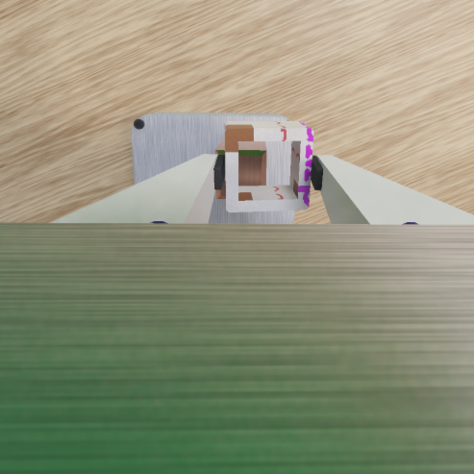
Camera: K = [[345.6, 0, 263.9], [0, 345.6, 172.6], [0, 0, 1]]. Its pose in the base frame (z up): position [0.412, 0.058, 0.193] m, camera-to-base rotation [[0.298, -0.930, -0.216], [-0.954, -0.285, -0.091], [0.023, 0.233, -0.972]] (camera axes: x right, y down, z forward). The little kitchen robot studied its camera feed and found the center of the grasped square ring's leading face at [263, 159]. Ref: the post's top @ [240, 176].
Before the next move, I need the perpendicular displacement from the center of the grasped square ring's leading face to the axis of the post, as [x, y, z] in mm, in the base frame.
[-9.9, 6.3, 0.0]
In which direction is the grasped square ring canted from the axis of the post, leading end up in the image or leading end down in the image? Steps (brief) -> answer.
Leading end at [263, 159]
10 mm back along its center line: [267, 167]
If it were straight, that would be at [264, 165]
The difference has a component of 2.1 px down in the image
At about 2.78 px/mm, that's 2.1 / 2.78 = 0.8 mm
Its rear end leans asin(0.8 / 10) = 5° that way, so its leading end points up in the image
So: up
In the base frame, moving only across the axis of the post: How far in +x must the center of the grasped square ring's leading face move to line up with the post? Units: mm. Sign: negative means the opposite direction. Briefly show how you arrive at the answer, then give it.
Move right ≈ -9.0 mm, along [0.30, -0.95, 0.00]
Move down in the image ≈ 7.6 mm, along [-0.95, -0.30, 0.00]
x: -9.0 × 0.3 + 7.6 × -0.95 = -9.9 mm
So: -9.9
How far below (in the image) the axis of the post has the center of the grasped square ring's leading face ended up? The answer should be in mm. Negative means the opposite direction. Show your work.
Leading end at [263, 159], post at [240, 176]
Gap along the axis ≈ 4.8 mm
Pushed straight on, it lands at [263, 157]
Its miss has a component of 18.7 px up in the image
Scale that way ≈ 2.47 px/mm
Offset = 18.7 / 2.47 = 7.6 mm
So: -7.6
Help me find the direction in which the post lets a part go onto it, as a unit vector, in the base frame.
[0.00, 0.00, -1.00]
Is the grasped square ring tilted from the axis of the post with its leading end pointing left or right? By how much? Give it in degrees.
6° left
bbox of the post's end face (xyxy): [219, 155, 261, 196]
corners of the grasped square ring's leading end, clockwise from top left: [224, 121], [303, 121], [299, 194], [225, 196]
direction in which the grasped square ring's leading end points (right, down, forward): [-0.12, -0.30, 0.94]
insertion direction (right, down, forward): [-0.02, -0.23, 0.97]
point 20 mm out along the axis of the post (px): [238, 190]
